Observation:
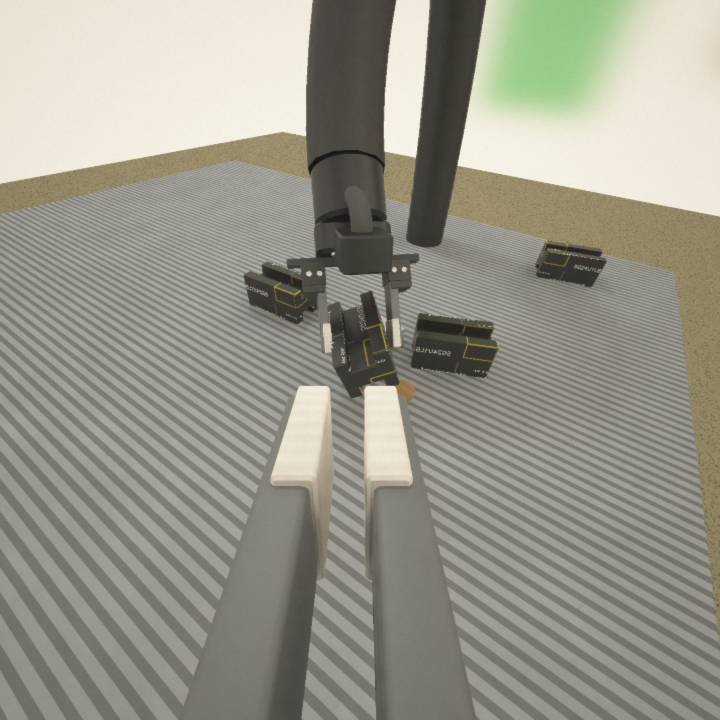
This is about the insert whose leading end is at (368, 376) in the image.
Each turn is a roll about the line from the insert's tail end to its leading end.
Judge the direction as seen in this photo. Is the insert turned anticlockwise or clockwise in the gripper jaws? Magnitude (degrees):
Anticlockwise, 20°
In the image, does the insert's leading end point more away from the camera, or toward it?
Toward
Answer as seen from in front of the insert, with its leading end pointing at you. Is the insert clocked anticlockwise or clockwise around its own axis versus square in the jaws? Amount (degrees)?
Anticlockwise, 20°
